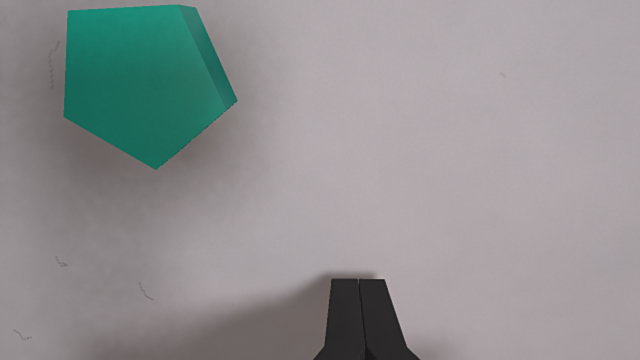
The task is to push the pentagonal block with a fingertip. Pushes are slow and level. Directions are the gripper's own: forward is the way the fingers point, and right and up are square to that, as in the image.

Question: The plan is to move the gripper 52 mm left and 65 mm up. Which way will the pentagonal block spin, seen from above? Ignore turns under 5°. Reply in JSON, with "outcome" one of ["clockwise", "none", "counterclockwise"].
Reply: {"outcome": "none"}
